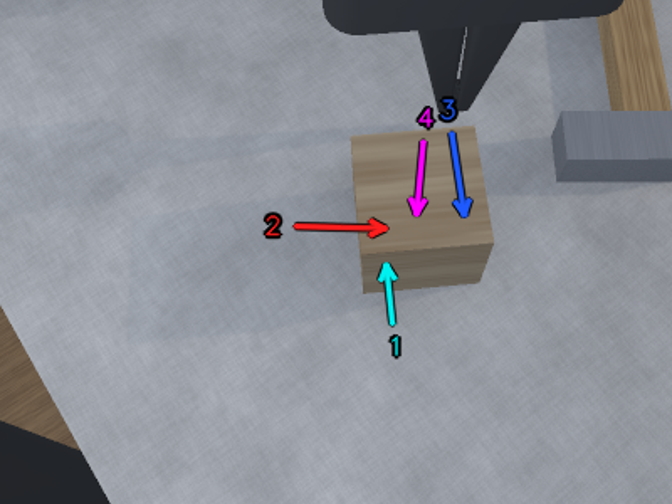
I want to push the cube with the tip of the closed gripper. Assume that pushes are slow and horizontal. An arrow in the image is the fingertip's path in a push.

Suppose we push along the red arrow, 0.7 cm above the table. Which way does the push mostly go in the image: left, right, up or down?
right

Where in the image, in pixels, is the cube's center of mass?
[417, 212]

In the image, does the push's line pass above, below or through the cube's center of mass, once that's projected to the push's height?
Through it

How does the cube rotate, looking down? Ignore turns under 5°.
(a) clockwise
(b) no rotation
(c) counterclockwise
b
